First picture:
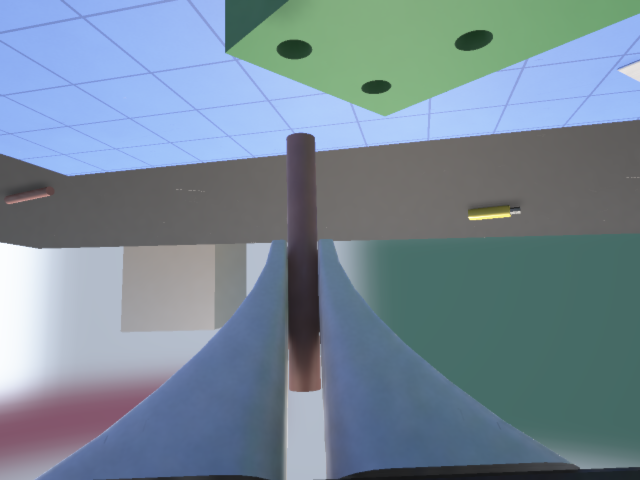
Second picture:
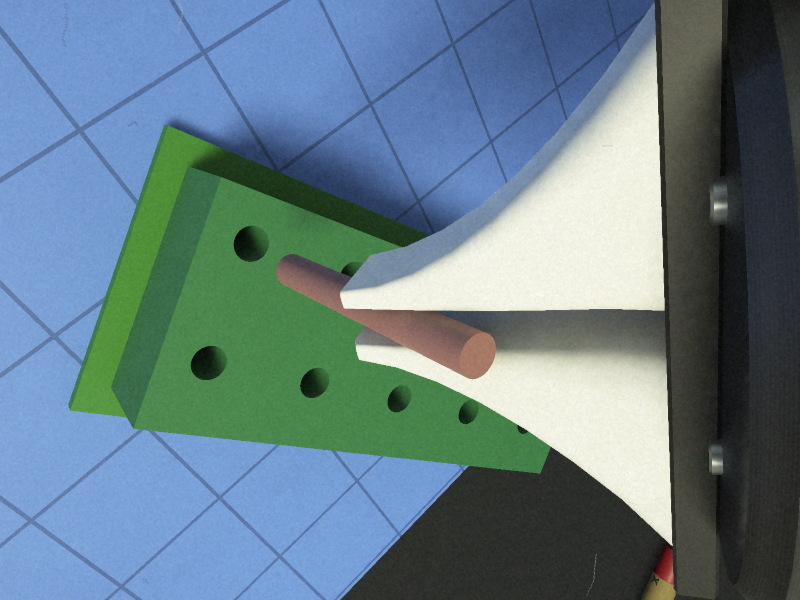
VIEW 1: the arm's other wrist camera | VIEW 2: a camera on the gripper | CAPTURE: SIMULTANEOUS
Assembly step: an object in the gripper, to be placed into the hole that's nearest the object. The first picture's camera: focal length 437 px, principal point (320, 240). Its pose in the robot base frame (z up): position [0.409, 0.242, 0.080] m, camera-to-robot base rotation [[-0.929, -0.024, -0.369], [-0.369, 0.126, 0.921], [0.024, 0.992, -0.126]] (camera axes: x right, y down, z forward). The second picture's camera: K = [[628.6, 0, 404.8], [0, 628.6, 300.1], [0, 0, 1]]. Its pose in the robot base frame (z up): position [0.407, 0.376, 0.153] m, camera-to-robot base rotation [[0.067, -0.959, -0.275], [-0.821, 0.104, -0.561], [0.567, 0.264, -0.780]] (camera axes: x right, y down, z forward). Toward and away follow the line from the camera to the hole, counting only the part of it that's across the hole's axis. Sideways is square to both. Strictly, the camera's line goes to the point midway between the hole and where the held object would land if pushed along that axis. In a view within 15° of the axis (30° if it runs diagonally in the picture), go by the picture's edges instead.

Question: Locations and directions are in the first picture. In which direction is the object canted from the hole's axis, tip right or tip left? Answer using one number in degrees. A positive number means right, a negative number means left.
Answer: 0
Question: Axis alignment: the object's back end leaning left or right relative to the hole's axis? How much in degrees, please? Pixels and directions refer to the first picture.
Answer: 0°
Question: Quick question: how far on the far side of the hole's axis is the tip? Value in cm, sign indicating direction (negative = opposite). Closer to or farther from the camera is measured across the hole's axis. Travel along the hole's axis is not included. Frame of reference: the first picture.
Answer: +0.04
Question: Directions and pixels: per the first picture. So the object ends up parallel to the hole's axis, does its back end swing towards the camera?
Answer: no
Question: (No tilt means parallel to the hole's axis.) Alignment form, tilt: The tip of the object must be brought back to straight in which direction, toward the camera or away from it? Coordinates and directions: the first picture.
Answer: The tip must be brought back 2° toward the camera.
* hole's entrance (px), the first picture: (294, 49)
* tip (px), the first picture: (300, 138)
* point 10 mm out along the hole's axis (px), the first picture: (295, 93)
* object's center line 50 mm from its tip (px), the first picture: (304, 380)
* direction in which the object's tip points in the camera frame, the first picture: [-0.02, -0.99, 0.16]
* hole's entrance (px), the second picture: (251, 243)
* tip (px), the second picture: (291, 270)
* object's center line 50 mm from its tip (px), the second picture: (469, 352)
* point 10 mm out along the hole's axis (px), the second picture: (270, 253)
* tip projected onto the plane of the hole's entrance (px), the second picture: (251, 248)
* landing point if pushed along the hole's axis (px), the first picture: (299, 50)
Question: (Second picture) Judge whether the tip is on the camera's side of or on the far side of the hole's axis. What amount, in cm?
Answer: far side, 0.05 cm
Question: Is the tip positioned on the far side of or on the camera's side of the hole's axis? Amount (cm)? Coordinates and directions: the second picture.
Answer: far side, 0.05 cm
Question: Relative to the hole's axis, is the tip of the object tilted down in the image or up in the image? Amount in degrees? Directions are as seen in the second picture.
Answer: down, 2°
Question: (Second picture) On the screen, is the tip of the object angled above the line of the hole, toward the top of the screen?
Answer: No
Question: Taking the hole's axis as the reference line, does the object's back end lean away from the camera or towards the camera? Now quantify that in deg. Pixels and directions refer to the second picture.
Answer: away, 1°
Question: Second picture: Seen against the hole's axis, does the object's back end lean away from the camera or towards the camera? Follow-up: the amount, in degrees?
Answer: away, 1°
